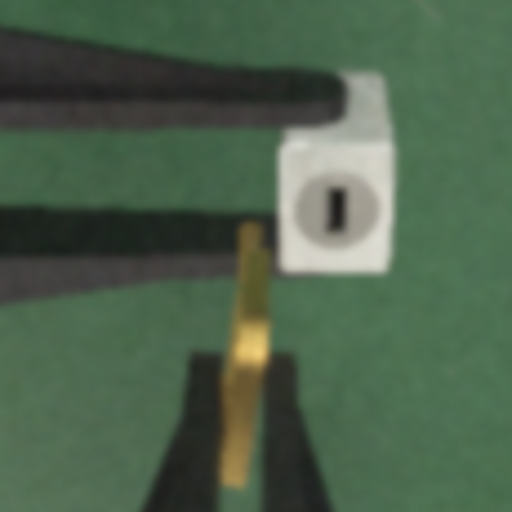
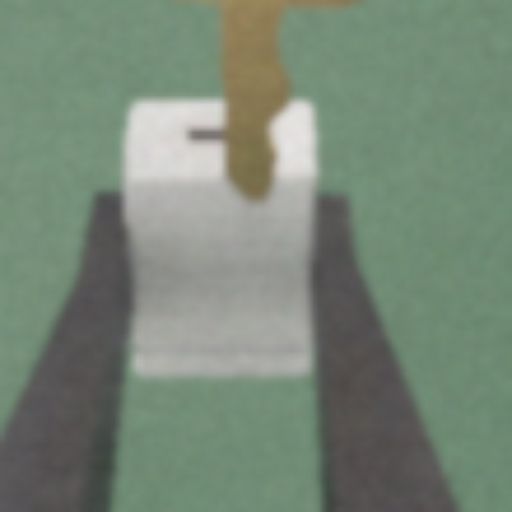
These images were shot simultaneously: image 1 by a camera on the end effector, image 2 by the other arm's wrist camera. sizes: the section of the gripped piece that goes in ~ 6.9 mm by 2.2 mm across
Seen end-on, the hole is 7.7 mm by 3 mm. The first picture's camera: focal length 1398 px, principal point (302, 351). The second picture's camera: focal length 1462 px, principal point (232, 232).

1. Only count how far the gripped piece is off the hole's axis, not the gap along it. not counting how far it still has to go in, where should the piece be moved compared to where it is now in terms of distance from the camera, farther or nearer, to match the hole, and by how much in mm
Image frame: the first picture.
nearer, 4 mm
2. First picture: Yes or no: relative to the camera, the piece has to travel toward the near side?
Yes
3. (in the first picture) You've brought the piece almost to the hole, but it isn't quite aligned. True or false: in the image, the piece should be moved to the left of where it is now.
False
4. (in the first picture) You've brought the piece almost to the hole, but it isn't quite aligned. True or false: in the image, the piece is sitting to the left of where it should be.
True
